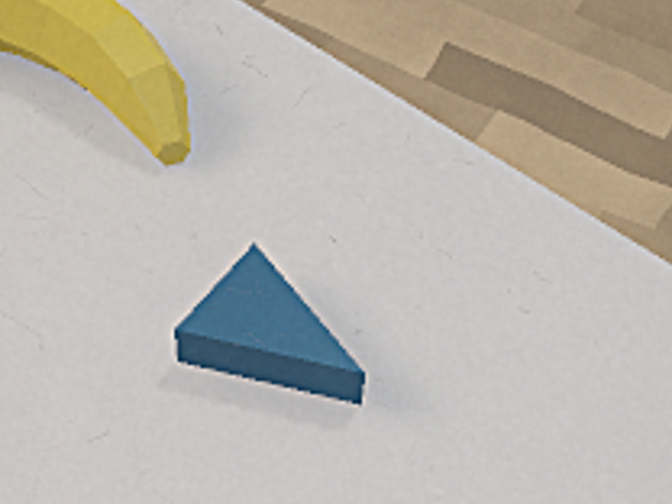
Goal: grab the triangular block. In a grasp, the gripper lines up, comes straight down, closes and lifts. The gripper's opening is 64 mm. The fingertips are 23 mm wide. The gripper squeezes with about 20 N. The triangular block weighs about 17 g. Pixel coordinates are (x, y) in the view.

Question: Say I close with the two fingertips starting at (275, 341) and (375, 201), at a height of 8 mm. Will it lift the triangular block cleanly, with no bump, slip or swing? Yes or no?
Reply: No
